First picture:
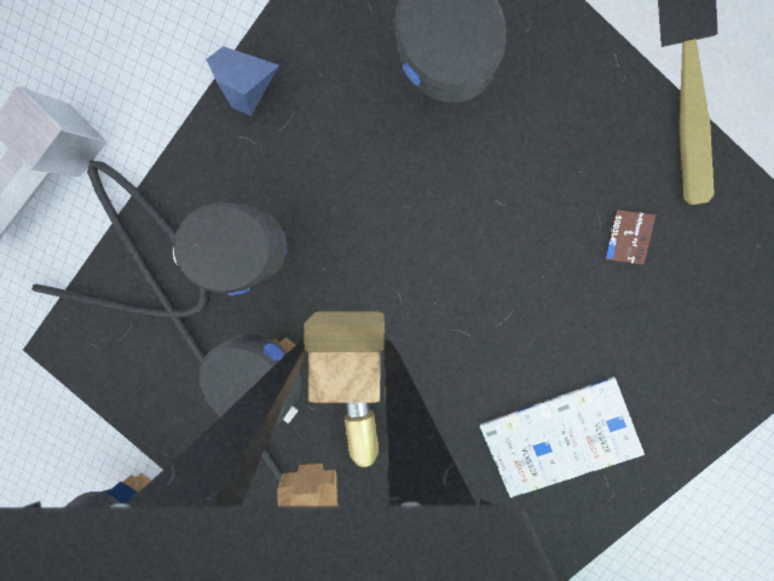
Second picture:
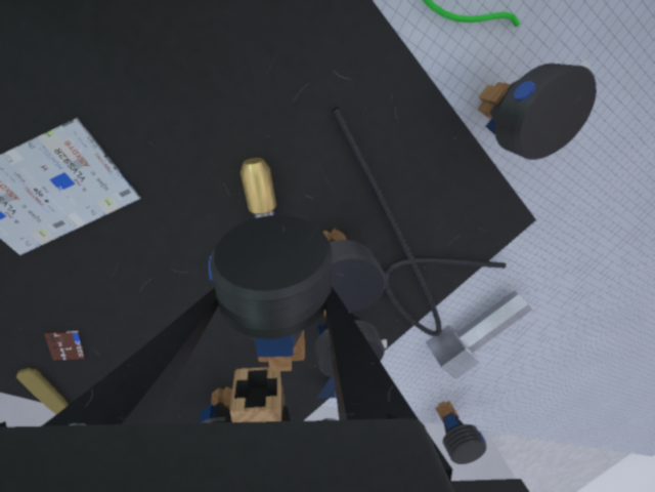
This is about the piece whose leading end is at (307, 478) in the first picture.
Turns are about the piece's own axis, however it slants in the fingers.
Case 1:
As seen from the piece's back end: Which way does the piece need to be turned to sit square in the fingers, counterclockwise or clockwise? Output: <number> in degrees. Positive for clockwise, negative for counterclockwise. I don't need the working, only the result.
0
